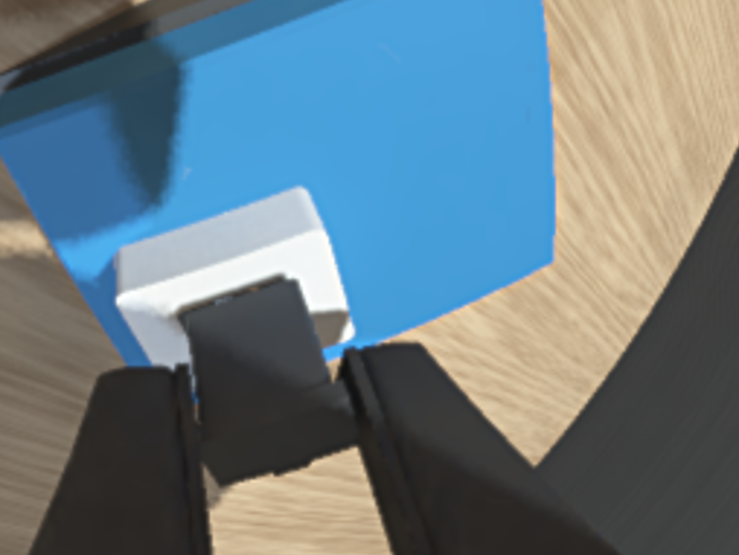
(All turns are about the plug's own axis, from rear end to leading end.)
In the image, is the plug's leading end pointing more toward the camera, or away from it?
away

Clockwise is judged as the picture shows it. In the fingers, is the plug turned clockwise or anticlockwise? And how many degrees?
21 degrees anticlockwise

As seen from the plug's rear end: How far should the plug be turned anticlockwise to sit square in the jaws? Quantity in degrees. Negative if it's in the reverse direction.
-21

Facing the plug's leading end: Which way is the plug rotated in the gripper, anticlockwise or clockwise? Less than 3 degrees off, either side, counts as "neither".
clockwise

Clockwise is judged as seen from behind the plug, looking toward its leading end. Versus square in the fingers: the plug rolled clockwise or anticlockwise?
anticlockwise
